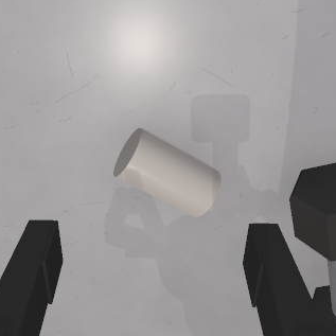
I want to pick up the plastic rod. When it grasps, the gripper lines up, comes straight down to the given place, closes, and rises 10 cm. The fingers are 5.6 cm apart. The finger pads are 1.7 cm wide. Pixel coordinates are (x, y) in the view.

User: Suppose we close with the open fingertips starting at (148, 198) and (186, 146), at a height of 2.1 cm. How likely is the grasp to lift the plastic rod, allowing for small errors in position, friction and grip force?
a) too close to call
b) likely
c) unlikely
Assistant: b
